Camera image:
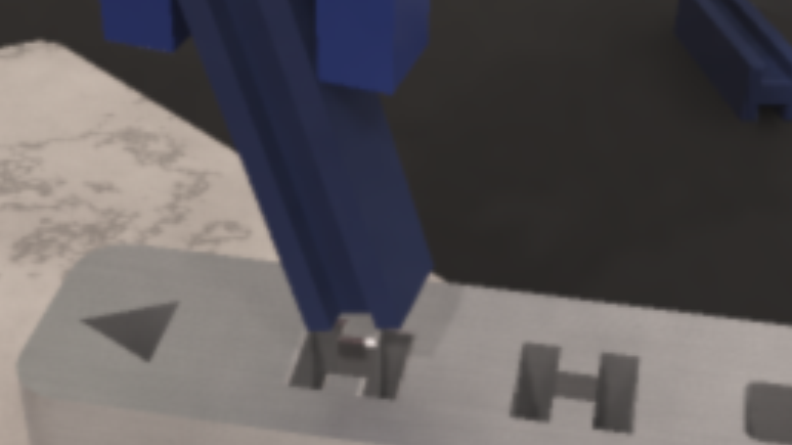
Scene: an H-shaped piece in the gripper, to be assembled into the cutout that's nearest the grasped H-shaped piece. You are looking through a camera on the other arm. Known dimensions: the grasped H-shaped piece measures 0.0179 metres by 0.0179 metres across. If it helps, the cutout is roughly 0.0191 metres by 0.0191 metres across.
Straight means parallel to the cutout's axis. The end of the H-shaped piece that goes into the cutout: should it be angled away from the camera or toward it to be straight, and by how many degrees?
Away from the camera, 4.2°
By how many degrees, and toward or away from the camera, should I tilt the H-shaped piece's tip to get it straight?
4.2 degrees, away from the camera.
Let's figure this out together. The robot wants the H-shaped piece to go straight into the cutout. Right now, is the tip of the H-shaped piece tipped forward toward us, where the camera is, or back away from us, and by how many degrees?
Forward toward us, 4.2 degrees.
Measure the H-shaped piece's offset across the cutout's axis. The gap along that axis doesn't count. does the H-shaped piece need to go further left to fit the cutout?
yes
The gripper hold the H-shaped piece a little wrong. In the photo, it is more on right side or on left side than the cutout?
Right side
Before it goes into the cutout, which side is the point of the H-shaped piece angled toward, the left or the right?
It's angled toward the right.
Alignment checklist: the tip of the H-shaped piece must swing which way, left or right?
left
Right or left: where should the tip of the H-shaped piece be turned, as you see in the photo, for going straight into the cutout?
left
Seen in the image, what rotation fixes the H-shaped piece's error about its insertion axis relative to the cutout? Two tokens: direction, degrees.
anticlockwise 8.6
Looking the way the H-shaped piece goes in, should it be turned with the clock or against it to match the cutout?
Against it
